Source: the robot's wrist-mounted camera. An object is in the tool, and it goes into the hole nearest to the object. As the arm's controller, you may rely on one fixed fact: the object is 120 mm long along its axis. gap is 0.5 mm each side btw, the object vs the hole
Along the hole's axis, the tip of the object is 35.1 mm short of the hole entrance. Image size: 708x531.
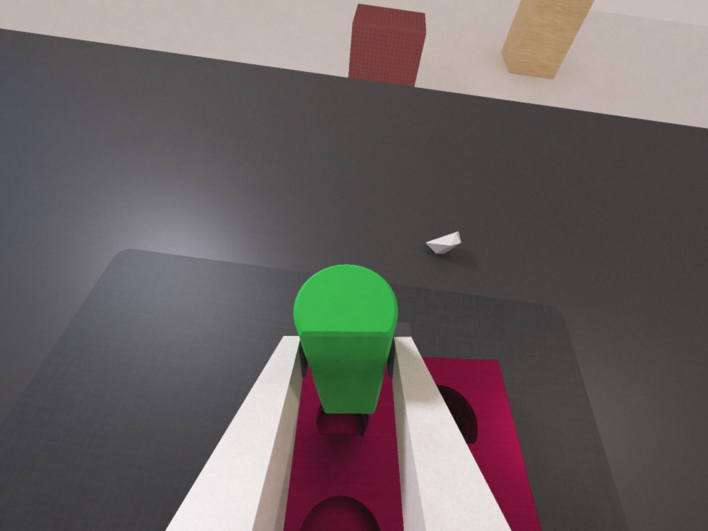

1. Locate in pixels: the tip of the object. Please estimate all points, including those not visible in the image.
(349, 396)

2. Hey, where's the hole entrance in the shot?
(343, 417)

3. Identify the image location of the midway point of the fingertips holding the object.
(347, 337)

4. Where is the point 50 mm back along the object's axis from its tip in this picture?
(348, 371)

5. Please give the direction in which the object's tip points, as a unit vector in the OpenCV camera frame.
[0.00, 0.56, 0.83]

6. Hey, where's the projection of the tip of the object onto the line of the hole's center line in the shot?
(347, 401)

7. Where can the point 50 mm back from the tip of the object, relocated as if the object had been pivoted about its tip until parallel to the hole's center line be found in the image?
(357, 364)

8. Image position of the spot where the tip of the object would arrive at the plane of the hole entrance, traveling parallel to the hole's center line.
(345, 413)

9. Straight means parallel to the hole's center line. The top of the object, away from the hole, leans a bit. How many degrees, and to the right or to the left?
4° to the left

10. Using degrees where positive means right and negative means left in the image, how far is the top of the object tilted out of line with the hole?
-4°

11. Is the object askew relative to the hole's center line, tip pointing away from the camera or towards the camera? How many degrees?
Away, 6 degrees

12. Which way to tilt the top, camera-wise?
Away from the camera.

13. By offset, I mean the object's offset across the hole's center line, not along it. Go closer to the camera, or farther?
Closer.

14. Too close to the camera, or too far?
Too far.

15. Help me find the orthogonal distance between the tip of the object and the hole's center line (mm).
2.9 mm
